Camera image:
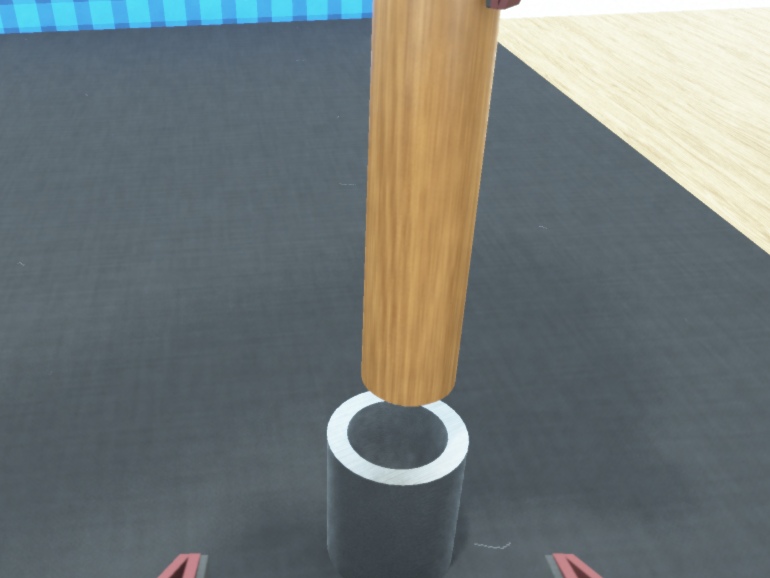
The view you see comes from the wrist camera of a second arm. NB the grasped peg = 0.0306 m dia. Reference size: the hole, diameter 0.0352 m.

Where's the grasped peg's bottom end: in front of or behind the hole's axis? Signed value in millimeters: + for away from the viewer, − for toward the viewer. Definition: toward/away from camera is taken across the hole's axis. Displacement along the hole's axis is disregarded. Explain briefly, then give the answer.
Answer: Leading end at (407, 380), hole at (397, 433)
Gap along the axis ≈ 24.3 mm
Pushed straight in, it lands at (403, 434)
Its miss has a component of 1.0 px toward the viewer
Scale that way ≈ 1.95 px/mm
Offset = 1.0 / 1.95 = 0.5 mm
Answer: -0.5
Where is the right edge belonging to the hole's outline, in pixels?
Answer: (448, 437)
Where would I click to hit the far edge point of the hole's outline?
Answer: (399, 400)
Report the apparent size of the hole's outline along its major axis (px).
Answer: 101 px
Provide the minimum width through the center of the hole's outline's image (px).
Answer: 68 px
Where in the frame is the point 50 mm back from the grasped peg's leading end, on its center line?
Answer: (418, 245)
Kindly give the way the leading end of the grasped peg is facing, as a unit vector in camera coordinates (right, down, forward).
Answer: [0.01, 0.81, 0.58]
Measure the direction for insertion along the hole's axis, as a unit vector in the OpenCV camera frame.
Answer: [0.01, 0.81, 0.58]
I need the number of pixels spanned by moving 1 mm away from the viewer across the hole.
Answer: 1.9
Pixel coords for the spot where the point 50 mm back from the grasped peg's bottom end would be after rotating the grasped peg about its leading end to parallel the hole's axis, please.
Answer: (418, 245)
